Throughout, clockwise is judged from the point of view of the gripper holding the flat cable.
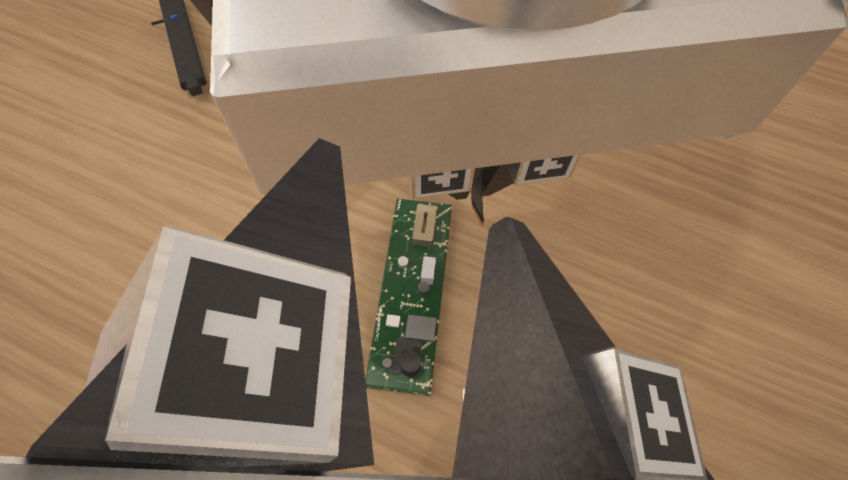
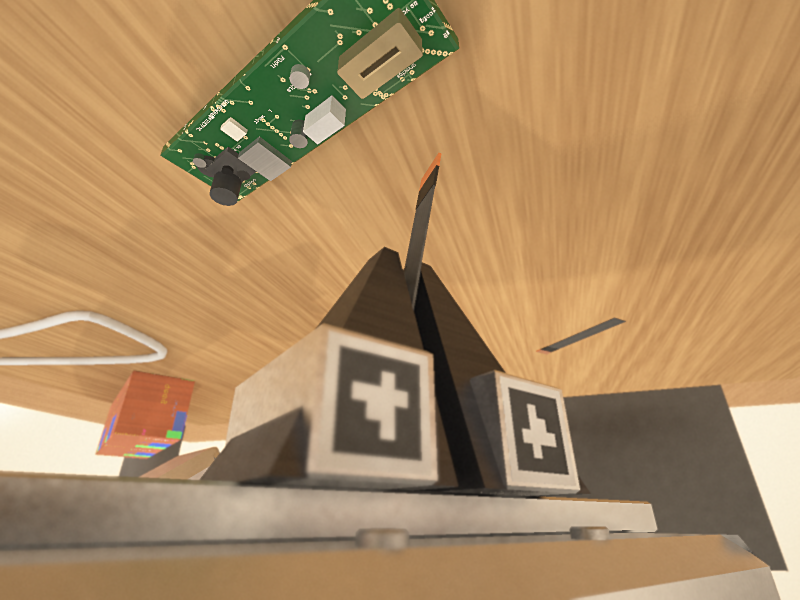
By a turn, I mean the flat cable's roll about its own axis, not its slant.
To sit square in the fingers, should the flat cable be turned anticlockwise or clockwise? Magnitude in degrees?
Clockwise, 15°

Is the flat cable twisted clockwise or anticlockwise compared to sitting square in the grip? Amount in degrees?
Anticlockwise, 15°
